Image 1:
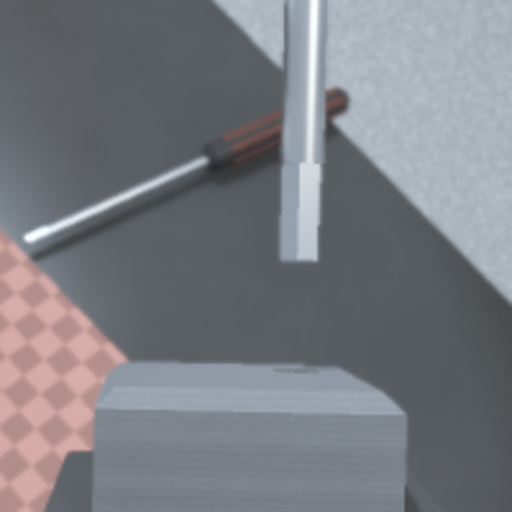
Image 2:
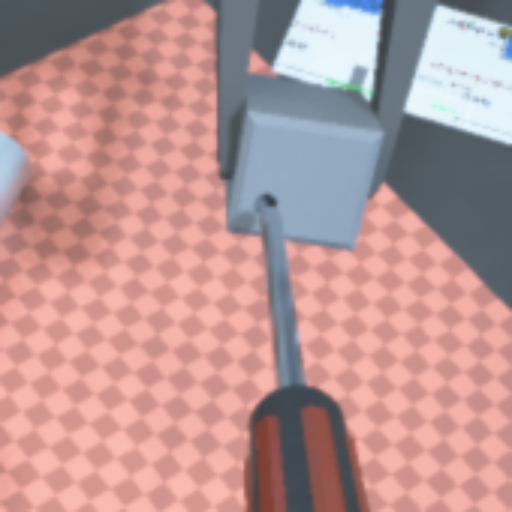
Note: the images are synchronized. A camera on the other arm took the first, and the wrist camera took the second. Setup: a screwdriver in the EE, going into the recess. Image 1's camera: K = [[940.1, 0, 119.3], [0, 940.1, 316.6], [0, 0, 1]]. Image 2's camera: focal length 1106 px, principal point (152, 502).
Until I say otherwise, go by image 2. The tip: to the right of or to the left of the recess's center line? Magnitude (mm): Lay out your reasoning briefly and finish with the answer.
Tip at (269, 215), recess at (265, 205)
Gap along the axis ≈ 11.3 mm
Pushed straight in, it lands at (267, 198)
Its miss has a component of 2.8 px right
Scale that way ≈ 5.0 px/mm
Offset = 2.8 / 5.0 = 0.6 mm
So: right, 0.6 mm
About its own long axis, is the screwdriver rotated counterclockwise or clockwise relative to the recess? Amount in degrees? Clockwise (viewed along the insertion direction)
Unclear from this view: probably between 24° clockwise and 7° counterclockwise. A closer look or another angle would help.
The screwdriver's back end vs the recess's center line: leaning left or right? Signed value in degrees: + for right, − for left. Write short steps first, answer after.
Tip at (269, 215)
50 mm back along its center line: (282, 314)
If it were straight, that would be at (282, 314)
The difference has a component of 0.0 px right
At about 6.53 px/mm, that's 0.0 / 6.53 = 0.0 mm
Its back end leans asin(0.0 / 50) = 0° that way
So: 0
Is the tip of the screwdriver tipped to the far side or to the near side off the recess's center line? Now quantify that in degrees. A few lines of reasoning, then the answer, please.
If it were straight, the screwdriver would be seen about 17° from end-on
It's seen about 17° from end-on
Its back end leans 17 - 17 = 0°
So: 0°
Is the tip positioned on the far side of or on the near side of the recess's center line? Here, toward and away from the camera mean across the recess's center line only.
near side
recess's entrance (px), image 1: (295, 370)
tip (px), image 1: (299, 262)
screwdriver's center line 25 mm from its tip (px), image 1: (306, 15)
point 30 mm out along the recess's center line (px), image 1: (303, 80)
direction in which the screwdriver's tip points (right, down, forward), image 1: [-0.02, 1.00, 0.06]
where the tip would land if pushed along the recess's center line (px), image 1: (295, 372)
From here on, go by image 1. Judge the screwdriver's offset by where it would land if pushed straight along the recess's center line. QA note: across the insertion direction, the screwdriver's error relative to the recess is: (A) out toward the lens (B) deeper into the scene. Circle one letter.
A
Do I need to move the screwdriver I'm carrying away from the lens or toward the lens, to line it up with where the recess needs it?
I need to move it away from the lens.
